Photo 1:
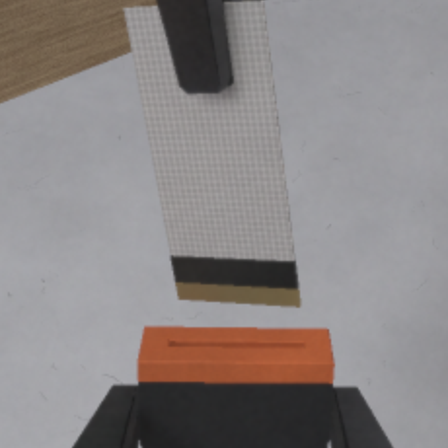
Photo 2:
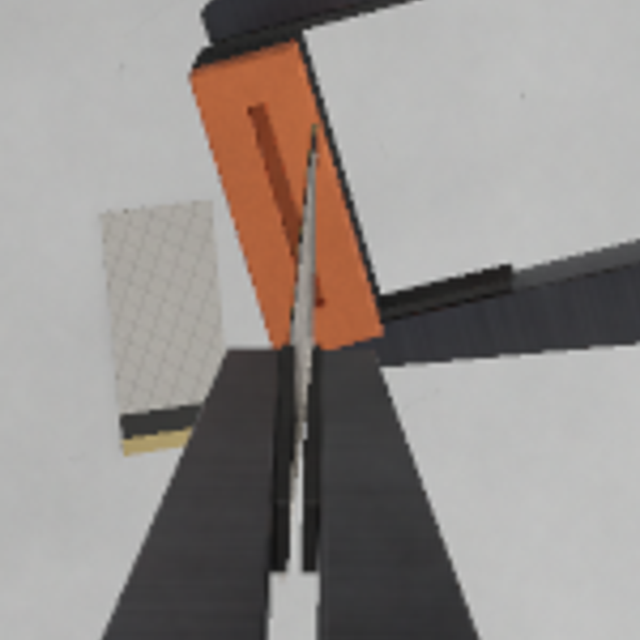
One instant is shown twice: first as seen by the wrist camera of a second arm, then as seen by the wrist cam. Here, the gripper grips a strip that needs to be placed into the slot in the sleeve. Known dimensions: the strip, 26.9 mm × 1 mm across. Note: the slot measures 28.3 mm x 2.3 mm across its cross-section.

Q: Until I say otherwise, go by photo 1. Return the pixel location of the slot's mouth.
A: (237, 343)

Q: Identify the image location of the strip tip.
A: (238, 302)

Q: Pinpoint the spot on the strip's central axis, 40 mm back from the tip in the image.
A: (208, 109)

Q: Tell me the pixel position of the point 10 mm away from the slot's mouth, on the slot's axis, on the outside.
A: (237, 302)

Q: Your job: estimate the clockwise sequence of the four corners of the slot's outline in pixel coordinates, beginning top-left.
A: (170, 340), (303, 341), (303, 347), (169, 345)

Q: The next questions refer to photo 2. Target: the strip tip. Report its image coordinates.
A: (303, 223)

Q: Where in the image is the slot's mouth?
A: (286, 208)

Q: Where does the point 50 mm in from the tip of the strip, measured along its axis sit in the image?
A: (297, 419)

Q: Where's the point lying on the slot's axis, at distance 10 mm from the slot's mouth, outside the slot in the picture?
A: (283, 227)

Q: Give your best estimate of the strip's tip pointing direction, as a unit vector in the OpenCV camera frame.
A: [-0.03, -0.35, 0.94]

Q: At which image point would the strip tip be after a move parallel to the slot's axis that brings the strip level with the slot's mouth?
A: (305, 201)

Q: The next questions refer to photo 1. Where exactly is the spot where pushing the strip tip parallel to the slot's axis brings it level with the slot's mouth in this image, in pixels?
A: (237, 350)

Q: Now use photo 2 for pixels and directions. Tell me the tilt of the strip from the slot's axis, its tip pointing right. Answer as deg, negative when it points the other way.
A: 0

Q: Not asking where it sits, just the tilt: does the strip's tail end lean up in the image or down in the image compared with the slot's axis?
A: down

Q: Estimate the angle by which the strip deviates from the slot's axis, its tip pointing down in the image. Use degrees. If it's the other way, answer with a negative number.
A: -9

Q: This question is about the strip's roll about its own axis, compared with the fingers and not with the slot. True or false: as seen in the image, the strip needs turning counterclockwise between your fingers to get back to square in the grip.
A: True

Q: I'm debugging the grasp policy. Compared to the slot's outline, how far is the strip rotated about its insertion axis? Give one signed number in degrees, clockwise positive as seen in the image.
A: 22°

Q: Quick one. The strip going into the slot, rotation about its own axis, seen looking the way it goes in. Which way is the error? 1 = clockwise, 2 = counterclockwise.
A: 1

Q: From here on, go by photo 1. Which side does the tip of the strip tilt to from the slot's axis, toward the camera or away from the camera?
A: toward

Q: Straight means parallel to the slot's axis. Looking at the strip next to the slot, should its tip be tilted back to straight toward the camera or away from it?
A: Its tip should be tilted back away from the camera.
